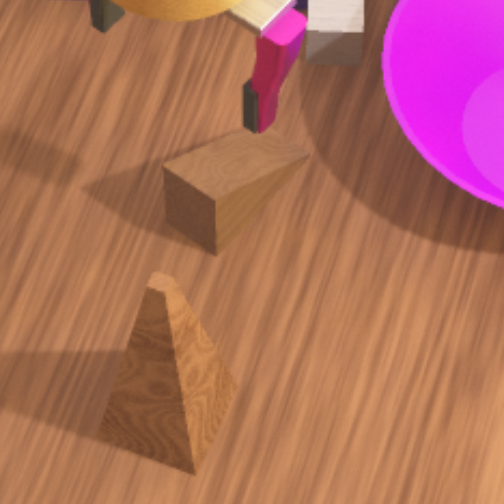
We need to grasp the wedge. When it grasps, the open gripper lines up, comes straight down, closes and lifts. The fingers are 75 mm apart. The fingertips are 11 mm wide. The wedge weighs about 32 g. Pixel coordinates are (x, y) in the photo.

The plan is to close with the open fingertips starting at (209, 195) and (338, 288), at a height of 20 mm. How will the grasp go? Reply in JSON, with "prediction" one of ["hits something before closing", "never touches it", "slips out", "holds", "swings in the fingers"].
{"prediction": "hits something before closing"}
